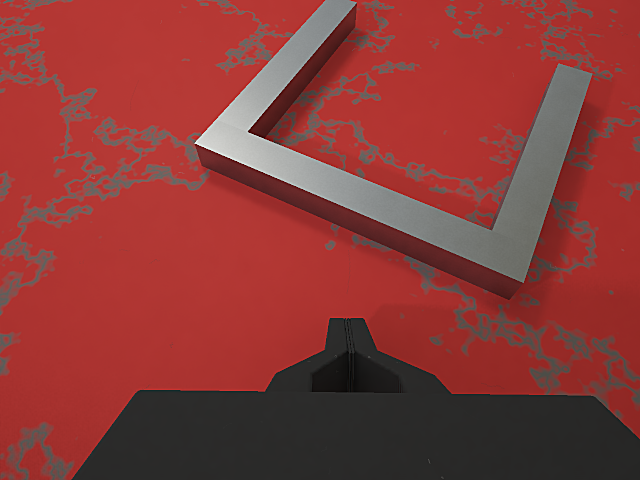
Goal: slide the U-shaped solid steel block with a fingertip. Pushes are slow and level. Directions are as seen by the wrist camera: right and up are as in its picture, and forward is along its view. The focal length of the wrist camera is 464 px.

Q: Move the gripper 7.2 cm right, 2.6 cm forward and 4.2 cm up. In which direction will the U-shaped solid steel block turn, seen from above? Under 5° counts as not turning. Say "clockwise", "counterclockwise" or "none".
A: counterclockwise

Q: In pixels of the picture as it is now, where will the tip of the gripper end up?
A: (508, 231)

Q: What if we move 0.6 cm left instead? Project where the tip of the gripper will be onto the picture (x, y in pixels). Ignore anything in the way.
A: (331, 339)
